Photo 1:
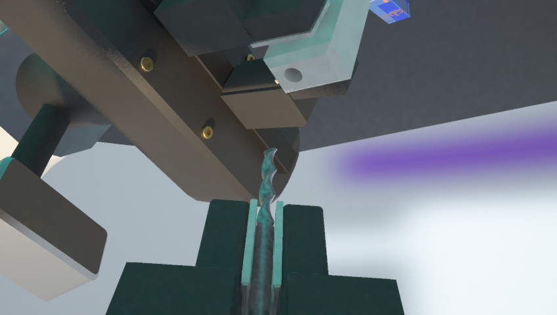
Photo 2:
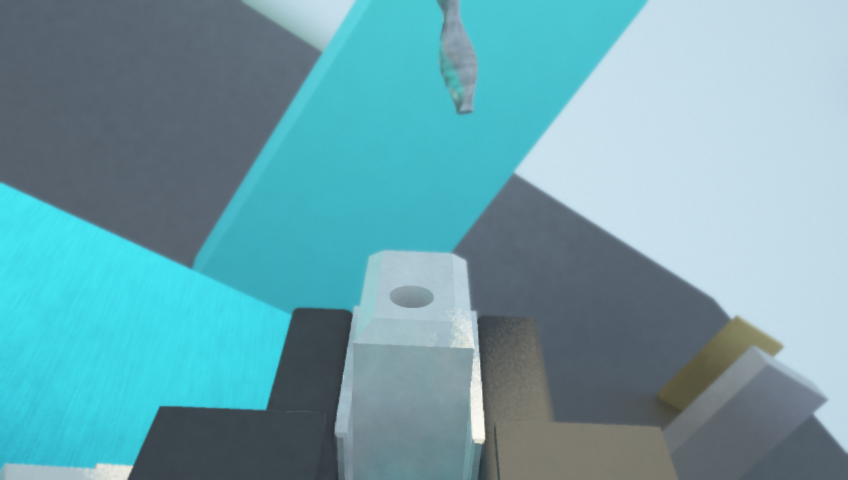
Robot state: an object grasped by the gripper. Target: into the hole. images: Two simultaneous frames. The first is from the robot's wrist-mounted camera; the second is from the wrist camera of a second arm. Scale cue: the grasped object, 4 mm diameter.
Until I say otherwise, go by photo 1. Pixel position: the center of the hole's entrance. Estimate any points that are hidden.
(293,75)
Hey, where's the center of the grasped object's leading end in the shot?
(270,151)
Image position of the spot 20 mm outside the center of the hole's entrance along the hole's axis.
(274,126)
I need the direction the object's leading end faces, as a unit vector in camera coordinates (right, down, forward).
[0.02, -0.55, 0.83]
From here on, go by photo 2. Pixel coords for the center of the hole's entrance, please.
(411,296)
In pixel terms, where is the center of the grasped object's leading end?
(465,112)
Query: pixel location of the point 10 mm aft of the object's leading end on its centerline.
(451,16)
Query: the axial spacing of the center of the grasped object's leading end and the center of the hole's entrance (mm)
24 mm
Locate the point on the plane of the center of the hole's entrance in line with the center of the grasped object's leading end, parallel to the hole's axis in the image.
(451,309)
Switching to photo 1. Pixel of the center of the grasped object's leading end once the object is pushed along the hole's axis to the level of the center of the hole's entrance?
(292,88)
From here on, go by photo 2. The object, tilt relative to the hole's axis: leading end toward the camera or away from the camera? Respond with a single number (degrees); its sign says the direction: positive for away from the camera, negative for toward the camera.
-21.8
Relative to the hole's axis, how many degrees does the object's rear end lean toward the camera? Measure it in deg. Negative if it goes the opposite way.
-21.8
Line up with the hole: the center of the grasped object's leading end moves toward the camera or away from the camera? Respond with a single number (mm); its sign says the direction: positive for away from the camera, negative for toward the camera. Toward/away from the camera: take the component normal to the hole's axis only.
+3
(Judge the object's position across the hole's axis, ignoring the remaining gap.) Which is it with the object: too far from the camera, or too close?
Too close to the camera, 3 mm.
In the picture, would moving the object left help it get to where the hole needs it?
Yes
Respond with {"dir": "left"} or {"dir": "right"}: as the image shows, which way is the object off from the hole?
{"dir": "right"}
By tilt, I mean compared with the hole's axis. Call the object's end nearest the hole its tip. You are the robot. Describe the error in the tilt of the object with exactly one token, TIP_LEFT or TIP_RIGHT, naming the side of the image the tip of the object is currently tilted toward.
TIP_RIGHT
